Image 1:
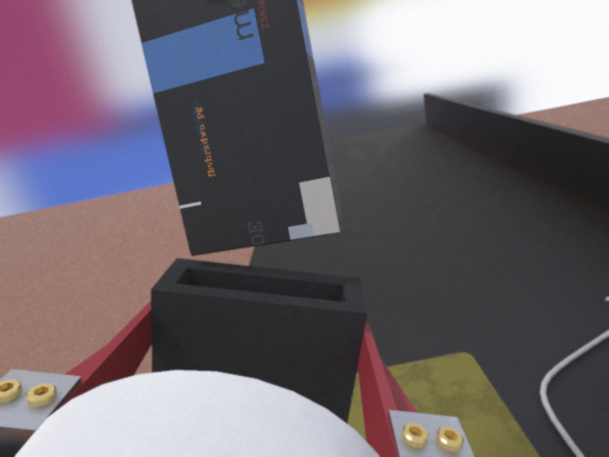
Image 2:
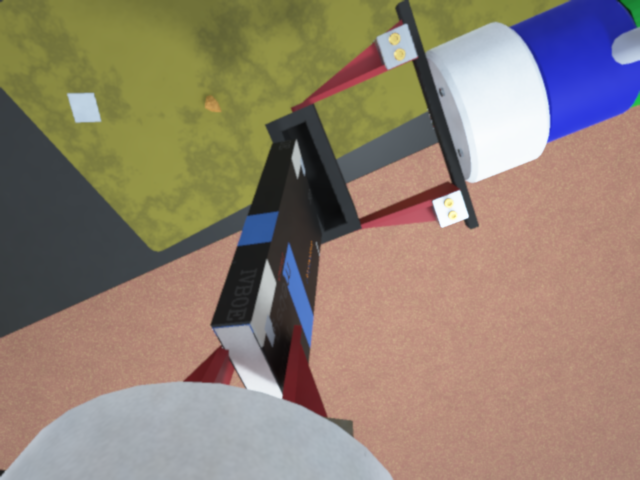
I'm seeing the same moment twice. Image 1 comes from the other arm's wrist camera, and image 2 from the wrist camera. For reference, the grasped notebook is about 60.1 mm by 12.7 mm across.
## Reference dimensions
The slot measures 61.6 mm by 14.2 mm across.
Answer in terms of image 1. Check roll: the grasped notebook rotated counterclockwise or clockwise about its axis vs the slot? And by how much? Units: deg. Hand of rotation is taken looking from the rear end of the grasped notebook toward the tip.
clockwise, 10.9 degrees

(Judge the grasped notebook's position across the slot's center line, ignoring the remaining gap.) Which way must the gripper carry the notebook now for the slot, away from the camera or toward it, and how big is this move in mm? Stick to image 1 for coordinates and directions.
Toward the camera, 9.8 mm.

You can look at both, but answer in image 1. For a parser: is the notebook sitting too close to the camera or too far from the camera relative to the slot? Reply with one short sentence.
It is too far from the camera.

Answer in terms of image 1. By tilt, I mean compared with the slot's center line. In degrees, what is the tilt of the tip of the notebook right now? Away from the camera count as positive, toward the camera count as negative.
-13.1°

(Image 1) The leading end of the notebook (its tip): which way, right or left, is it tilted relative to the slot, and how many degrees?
Right, 16.4°

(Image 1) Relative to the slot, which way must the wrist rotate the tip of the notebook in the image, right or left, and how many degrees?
Left, 16.4 degrees

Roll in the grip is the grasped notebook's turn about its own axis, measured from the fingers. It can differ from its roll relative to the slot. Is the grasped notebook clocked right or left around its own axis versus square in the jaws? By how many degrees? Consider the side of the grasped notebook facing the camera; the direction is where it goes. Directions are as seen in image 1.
right, 18.9 degrees
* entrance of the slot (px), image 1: [264, 283]
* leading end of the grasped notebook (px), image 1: [267, 242]
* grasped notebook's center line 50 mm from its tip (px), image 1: [240, 112]
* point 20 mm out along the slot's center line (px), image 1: [268, 233]
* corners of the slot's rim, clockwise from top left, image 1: [188, 266], [343, 283], [346, 301], [177, 282]
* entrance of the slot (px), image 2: [315, 178]
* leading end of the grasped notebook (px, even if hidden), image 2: [298, 191]
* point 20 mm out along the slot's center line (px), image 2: [314, 185]
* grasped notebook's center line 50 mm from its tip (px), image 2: [287, 250]
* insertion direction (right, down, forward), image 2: [0.00, -0.31, 0.95]
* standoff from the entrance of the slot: 12.9 mm
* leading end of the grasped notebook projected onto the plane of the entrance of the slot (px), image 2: [299, 186]
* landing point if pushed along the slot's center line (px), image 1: [264, 272]
